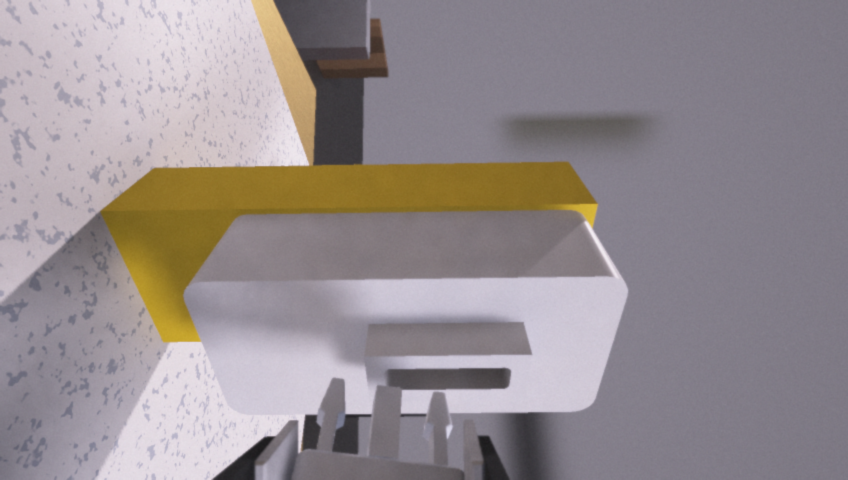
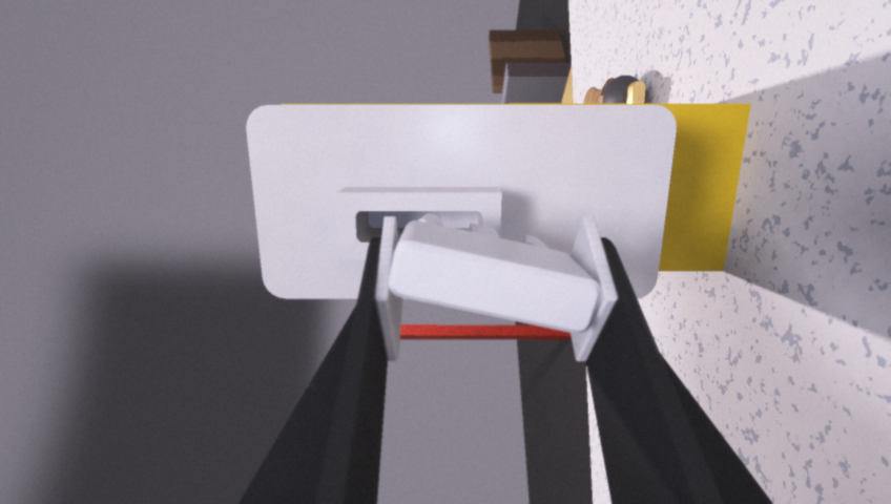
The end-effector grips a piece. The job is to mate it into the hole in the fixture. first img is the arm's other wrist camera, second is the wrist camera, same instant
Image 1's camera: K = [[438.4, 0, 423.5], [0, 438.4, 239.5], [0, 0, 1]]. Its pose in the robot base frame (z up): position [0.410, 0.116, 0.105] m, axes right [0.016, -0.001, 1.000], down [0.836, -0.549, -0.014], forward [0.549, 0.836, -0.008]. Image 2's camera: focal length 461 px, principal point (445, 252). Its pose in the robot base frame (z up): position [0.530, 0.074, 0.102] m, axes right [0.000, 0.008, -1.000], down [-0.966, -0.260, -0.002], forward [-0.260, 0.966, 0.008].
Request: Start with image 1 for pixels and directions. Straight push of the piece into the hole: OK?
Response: No. Twist the piece 12° counterclockwise, as seen from its tail end. Shift the piece 15.4 mm right and 1.3 mm away from the camera. Then push it straight in.
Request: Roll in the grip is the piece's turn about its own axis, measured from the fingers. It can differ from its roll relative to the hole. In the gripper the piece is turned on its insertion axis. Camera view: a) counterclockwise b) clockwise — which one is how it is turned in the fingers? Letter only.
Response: b
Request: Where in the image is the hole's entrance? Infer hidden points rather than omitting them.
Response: (447, 379)
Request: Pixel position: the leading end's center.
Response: (387, 393)
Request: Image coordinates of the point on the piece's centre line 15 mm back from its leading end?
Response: (382, 450)
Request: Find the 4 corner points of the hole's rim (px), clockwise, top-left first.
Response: (383, 369), (511, 367), (508, 389), (385, 390)
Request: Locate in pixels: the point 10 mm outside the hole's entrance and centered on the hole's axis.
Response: (449, 412)
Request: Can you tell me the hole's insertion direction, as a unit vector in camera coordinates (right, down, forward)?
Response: [0.00, -0.55, 0.84]
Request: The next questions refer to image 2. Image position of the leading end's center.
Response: (479, 238)
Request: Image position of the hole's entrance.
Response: (419, 227)
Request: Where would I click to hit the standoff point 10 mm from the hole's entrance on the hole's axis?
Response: (416, 235)
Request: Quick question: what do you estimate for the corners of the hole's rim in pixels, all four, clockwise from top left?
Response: (355, 210), (482, 210), (482, 242), (356, 242)
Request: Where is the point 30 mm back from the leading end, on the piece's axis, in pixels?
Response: (490, 273)
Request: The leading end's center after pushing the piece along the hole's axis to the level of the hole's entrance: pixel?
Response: (477, 233)
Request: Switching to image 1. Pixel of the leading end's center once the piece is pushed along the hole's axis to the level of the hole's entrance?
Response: (389, 375)
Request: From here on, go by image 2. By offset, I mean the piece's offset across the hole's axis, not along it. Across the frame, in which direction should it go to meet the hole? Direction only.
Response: left
